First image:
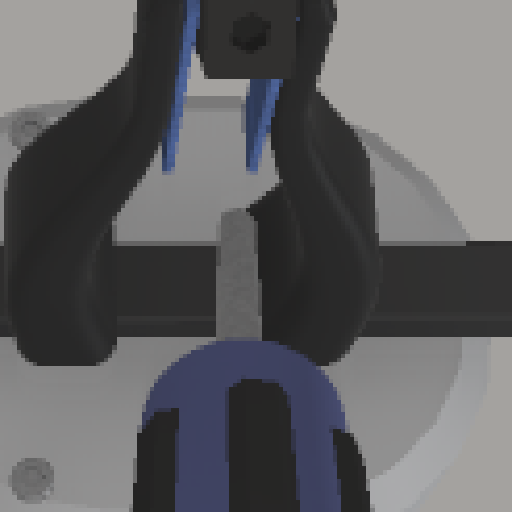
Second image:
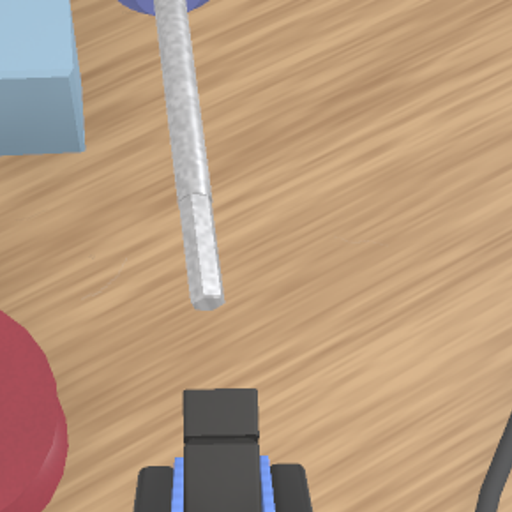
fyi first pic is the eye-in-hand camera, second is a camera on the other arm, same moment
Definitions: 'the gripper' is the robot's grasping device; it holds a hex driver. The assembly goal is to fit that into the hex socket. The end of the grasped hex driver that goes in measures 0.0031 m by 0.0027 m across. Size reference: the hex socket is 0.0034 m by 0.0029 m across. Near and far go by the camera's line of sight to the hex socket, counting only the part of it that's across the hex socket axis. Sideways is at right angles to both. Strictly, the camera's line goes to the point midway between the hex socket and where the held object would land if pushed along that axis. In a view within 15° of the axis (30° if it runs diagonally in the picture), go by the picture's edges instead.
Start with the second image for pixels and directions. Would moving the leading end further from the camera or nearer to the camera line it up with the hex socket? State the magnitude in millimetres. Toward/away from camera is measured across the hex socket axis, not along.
15 mm further
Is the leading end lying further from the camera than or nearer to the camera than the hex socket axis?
Nearer
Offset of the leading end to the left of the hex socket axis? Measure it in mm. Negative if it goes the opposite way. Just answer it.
1
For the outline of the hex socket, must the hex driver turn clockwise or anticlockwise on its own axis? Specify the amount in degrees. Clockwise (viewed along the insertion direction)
12° anticlockwise
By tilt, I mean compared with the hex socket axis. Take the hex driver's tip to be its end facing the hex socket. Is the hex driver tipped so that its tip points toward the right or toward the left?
Its tip points toward the right.
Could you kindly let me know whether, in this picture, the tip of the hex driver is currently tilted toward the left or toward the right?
The tip is tilted toward the right.
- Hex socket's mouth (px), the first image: (250, 33)
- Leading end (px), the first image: (236, 224)
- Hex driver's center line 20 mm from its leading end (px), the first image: (239, 324)
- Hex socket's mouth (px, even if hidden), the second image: (220, 403)
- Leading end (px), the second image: (208, 304)
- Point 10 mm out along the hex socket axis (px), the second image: (218, 312)
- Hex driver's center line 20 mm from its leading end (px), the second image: (183, 109)
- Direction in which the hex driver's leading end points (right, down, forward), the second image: [0.13, 0.93, -0.33]
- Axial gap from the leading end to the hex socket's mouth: 3 mm
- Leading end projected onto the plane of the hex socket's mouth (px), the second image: (208, 337)
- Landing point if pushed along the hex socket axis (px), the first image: (231, 211)
